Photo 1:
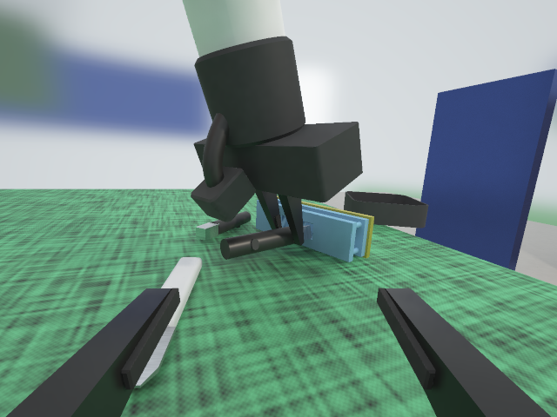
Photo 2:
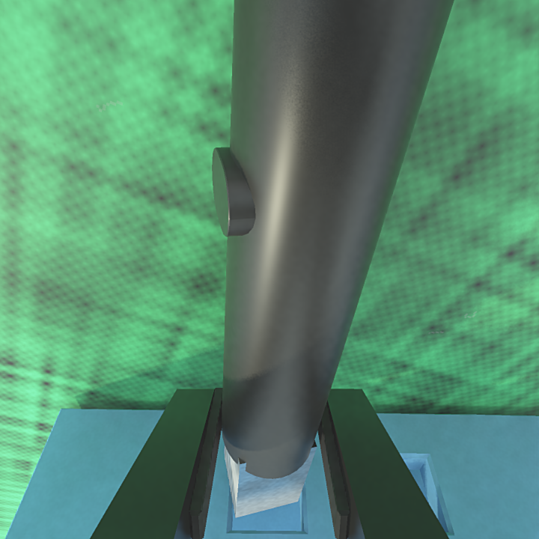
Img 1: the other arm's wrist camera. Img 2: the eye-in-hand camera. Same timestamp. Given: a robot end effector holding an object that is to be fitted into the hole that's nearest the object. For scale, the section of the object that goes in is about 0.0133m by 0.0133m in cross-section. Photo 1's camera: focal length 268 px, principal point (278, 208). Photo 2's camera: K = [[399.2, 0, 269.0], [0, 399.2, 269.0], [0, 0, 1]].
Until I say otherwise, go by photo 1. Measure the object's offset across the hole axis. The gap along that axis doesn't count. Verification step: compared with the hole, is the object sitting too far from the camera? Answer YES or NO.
NO

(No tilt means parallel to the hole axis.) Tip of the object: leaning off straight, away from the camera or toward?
Toward

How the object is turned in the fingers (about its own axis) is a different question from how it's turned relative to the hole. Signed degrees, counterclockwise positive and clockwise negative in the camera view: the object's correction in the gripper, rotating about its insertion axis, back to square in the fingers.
-15°

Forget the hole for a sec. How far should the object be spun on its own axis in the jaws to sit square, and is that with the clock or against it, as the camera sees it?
15 degrees with the clock

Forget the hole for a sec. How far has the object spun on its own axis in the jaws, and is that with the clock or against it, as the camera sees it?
15 degrees against the clock

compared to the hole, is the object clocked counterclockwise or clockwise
counterclockwise

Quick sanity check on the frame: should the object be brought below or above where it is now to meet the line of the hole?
Above

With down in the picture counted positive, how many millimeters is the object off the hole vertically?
2.2 mm

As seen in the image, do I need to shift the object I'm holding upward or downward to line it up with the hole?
upward
